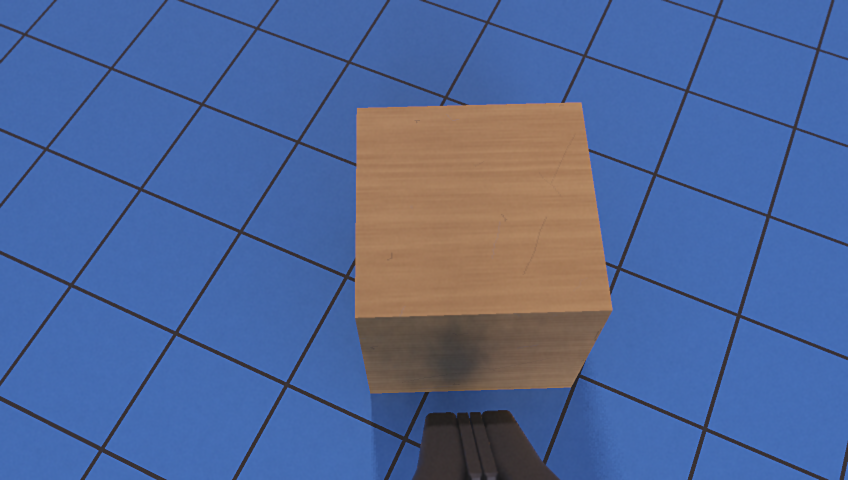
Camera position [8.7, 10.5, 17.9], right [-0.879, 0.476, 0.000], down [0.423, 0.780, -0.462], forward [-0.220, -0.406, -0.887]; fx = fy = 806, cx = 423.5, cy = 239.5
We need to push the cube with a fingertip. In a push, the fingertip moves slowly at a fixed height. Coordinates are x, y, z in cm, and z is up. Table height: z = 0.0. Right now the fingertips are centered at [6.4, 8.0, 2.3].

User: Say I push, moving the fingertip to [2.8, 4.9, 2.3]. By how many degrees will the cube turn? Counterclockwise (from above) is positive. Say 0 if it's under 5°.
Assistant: 22

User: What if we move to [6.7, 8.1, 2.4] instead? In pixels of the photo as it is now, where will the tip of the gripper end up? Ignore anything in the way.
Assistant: [461, 476]
